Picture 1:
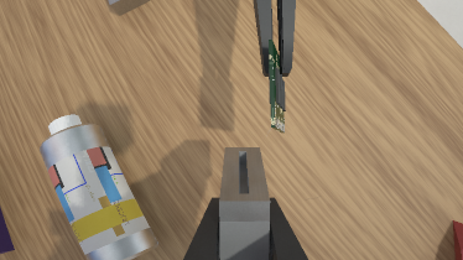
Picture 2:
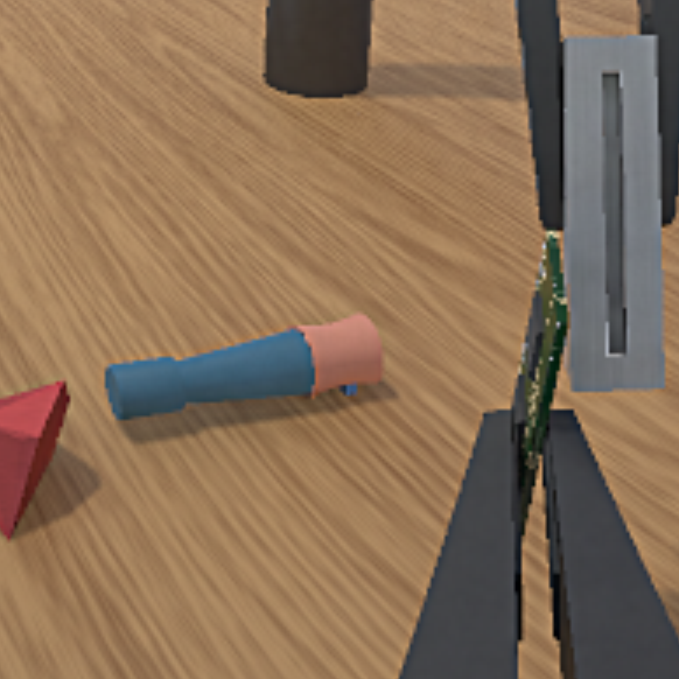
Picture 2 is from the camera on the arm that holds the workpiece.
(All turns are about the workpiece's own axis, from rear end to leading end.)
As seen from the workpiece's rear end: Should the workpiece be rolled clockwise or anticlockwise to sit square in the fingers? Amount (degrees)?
10.6° anticlockwise
